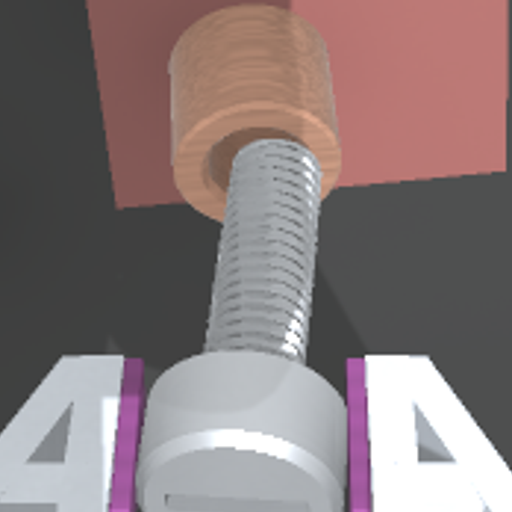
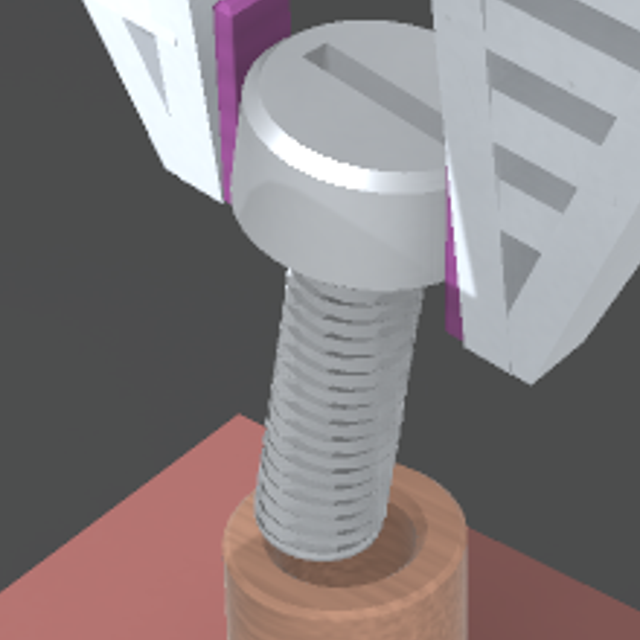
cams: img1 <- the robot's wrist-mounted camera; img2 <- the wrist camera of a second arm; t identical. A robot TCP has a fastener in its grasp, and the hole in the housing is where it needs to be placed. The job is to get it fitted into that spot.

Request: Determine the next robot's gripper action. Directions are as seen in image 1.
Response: Swing the fastener's tail end 9° right, pivoting on its tip. Shift the fastener 2 mm left. Then slide it straight in.
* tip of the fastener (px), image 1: [276, 168]
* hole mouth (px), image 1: [257, 168]
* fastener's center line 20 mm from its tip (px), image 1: [254, 364]
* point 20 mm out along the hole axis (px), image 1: [273, 358]
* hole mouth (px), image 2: [345, 531]
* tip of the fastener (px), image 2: [318, 516]
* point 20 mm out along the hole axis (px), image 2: [338, 260]
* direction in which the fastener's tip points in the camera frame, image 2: [-0.20, 0.82, 0.53]
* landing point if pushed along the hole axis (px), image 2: [319, 525]
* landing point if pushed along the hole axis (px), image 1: [276, 162]
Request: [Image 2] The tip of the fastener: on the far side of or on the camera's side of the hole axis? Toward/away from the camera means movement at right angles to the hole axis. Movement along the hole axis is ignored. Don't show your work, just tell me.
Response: far side
